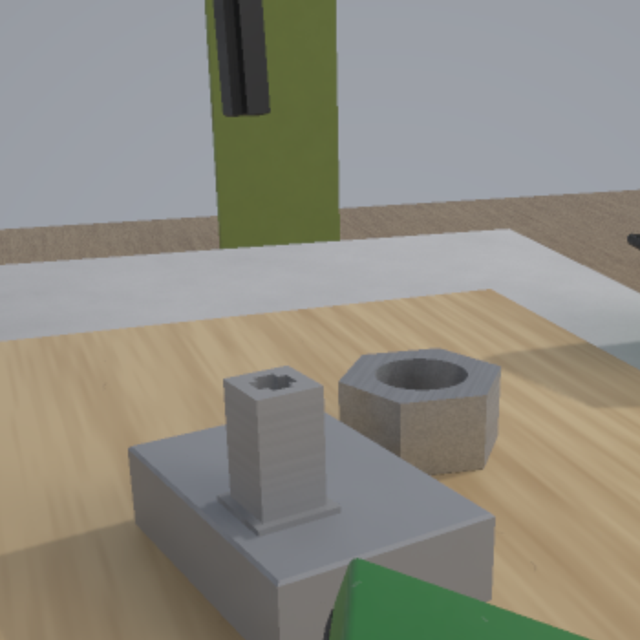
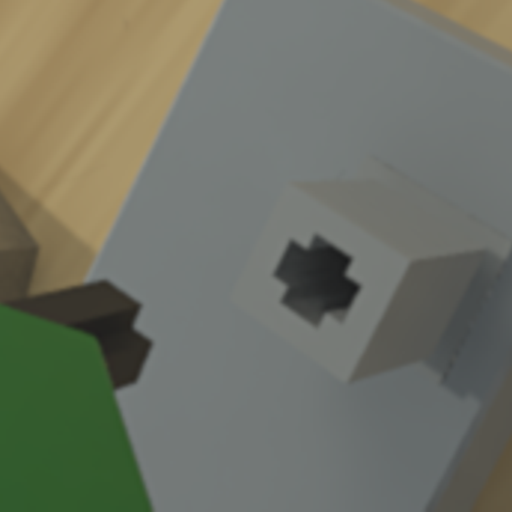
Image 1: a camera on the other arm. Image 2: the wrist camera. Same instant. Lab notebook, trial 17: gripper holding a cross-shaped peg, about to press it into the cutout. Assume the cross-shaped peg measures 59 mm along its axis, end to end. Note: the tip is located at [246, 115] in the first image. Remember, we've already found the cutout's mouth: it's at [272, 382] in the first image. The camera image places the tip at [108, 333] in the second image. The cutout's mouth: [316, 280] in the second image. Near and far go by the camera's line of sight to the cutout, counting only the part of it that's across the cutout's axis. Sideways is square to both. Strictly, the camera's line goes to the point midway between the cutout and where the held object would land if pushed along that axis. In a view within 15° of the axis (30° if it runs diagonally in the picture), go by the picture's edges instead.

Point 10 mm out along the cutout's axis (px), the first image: [270, 330]
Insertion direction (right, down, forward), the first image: [0.00, 0.92, 0.39]
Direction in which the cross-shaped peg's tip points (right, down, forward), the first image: [0.04, 0.94, 0.34]
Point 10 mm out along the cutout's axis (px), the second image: [275, 287]
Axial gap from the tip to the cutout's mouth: 4.79 cm
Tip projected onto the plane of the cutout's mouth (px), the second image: [350, 289]
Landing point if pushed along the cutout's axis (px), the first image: [260, 387]
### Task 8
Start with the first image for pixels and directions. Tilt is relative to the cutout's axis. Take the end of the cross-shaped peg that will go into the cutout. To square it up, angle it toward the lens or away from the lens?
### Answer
Away from the lens
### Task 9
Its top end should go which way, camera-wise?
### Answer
Toward the camera.
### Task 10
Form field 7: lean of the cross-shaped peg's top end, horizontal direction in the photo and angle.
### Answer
Left, 2°
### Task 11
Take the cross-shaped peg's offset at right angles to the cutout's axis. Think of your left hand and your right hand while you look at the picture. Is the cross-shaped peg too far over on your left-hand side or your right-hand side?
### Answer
It's too far over on the left-hand side.
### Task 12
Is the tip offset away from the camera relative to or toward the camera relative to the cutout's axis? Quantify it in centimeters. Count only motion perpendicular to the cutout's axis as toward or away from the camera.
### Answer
Toward, 0.25 cm
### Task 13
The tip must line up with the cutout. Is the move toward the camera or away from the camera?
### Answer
Away
